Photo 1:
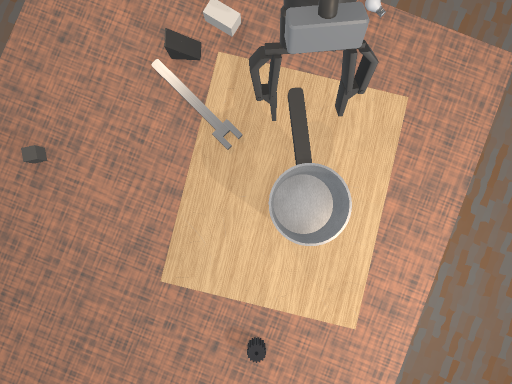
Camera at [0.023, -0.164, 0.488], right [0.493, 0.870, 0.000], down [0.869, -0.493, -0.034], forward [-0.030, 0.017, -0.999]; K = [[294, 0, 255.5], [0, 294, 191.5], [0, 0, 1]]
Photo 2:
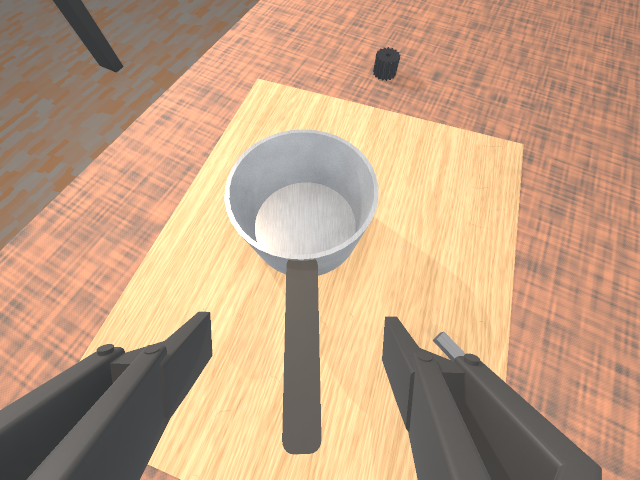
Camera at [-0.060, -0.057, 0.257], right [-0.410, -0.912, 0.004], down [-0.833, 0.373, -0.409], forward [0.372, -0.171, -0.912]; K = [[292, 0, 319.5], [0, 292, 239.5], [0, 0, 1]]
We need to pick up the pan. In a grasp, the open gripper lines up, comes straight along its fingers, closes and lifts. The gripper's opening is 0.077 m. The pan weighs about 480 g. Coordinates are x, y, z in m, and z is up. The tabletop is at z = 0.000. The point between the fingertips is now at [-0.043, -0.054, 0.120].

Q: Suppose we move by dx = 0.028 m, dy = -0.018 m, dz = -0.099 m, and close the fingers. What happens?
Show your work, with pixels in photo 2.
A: Open fingertips: [264, 305] and [360, 308]
Their height above the table: 0.021 m
Way in: clear.
The fingers overlap it by 0.058 m from their tips.
Width at the pads: 0.025 m
Once gripped, the pads press on it about 5° from head-on.
Weight: about 480 g
Center of mass: [304, 219]
That's more twist than the pads can resist.
Answer: It swings in the fingers, since they grip too far from its center of mass.
